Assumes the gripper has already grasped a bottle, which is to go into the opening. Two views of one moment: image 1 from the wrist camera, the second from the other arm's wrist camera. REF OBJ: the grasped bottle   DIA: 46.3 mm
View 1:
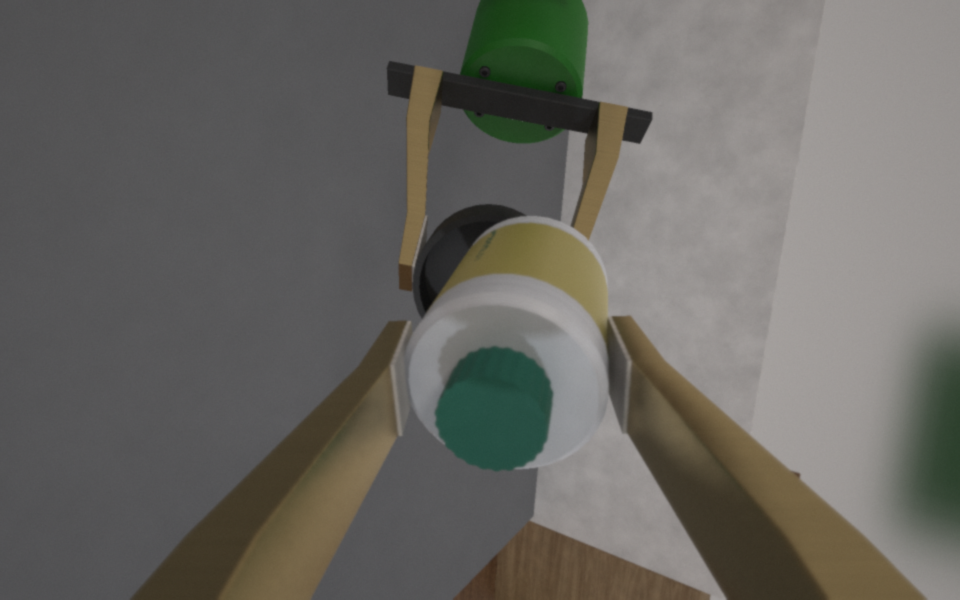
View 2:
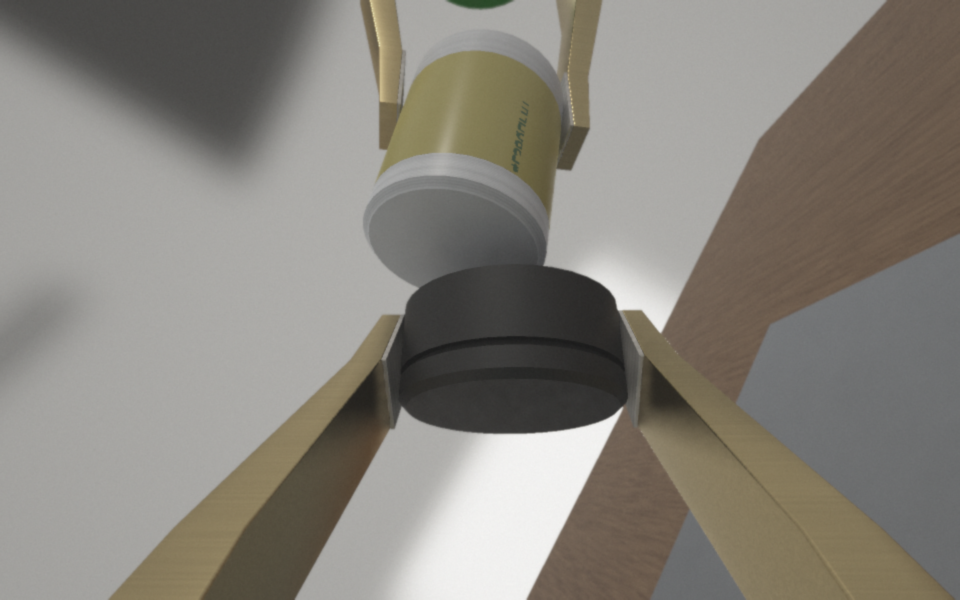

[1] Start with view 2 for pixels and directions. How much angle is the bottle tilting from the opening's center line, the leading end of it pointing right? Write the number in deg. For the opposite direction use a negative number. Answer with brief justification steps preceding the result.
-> Leading end at (452, 251)
50 mm back along its center line: (483, 121)
If it were straight, that would be at (457, 102)
The difference has a component of 25.6 px right
At about 3.41 px/mm, that's 25.6 / 3.41 = 7.5 mm
Its back end leans asin(7.5 / 50) = 9° that way, so its leading end points left
Answer: -9
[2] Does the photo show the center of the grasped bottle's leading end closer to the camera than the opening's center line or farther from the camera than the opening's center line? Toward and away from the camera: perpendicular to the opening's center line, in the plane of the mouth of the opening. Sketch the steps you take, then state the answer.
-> View 2: leading end at (452, 251), opening at (510, 316)
View 1: leading end at (533, 284), opening at (486, 288)
Let g be the gap along the axis, d the offset away from view 2's camera, and s the offset to the right in view 2
s ≈ -14.4 mm
In view 2 it looks 16.5 mm out along the axis: 0.91 g - 0.41 d - 0.02 s = 16.5
In view 1 it looks -2.7 mm out along the axis: 0.3 g + 0.95 d - 0.03 s = -2.7
Solving: g = 14.3 mm, d = -7.8 mm
Answer: Closer
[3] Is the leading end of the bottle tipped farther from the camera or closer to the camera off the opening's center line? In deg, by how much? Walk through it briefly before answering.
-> Leading end at (452, 251)
50 mm back along its center line: (483, 121)
If it were straight, that would be at (457, 102)
The difference has a component of 16.2 px farther from the camera
At about 2.57 px/mm, that's 16.2 / 2.57 = 6.3 mm
Its back end leans asin(6.3 / 50) = 7° that way, so its leading end points closer to the camera
Answer: Closer, 7 degrees
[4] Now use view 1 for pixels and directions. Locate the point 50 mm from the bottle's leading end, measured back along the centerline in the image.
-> (508, 366)
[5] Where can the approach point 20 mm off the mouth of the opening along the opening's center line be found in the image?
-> (484, 307)
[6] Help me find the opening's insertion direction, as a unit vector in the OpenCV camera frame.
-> [0.04, -0.32, 0.95]
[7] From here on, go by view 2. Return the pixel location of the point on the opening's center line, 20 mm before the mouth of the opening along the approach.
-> (508, 247)
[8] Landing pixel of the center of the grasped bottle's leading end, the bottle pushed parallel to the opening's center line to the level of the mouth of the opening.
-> (450, 302)
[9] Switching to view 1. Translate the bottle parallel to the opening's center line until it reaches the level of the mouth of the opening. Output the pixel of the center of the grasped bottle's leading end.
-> (531, 272)
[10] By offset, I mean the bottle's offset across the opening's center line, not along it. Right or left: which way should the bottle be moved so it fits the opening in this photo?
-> left
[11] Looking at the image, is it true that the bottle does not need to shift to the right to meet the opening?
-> Yes
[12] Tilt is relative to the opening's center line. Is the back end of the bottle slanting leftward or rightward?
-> It slants leftward.
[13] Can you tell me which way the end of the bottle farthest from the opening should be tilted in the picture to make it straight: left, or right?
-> Right
